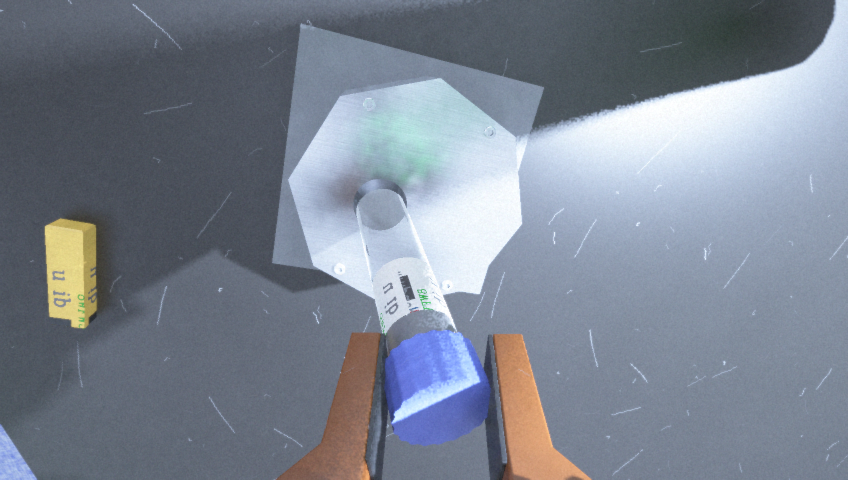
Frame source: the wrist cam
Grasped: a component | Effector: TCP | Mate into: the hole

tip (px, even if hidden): (380, 209)
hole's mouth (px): (380, 205)
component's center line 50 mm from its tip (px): (406, 292)
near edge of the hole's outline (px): (377, 178)
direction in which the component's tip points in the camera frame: [-0.24, -0.56, 0.80]
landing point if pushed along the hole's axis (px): (379, 201)
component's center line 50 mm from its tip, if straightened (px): (386, 262)

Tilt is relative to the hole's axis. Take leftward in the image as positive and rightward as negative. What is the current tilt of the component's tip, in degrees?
6°

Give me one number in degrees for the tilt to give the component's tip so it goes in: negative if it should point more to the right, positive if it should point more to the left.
-6°

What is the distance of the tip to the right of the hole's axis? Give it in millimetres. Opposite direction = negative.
-0.1

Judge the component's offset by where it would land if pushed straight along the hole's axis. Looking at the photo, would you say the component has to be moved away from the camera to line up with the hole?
Yes

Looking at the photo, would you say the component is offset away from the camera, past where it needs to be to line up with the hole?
No

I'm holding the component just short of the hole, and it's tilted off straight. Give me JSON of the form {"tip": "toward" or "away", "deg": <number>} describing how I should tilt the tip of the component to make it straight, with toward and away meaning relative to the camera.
{"tip": "away", "deg": 13}

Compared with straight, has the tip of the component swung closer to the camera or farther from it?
closer
